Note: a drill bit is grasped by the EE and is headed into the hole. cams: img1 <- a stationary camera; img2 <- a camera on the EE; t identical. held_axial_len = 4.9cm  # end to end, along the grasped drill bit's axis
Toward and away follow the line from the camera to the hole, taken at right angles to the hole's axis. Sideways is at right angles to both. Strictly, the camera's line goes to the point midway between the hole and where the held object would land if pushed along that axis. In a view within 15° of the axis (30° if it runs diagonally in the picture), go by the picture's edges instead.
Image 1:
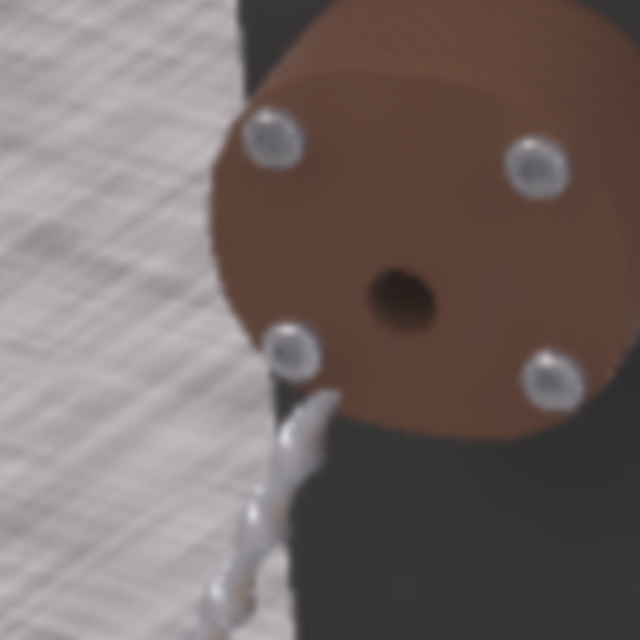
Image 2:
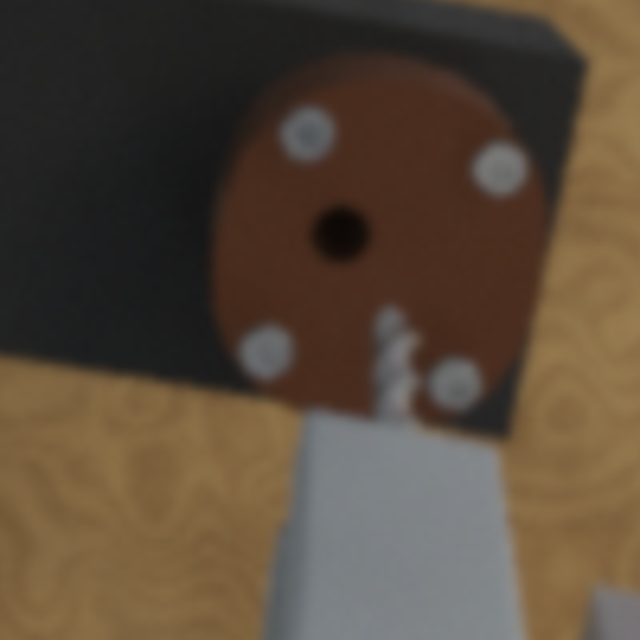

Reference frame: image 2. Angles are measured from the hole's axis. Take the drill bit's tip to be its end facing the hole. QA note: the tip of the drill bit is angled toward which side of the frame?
Right
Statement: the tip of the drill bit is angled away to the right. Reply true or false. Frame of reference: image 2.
true
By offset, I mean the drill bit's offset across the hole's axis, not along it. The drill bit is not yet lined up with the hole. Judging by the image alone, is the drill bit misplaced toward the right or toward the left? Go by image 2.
Toward the right
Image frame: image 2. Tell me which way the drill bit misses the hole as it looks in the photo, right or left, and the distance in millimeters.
Right, 3.0 millimeters
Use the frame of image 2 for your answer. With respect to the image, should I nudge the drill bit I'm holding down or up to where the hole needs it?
up
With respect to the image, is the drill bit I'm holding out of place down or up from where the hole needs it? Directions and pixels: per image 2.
down
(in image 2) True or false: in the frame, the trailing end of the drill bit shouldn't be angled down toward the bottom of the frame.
True
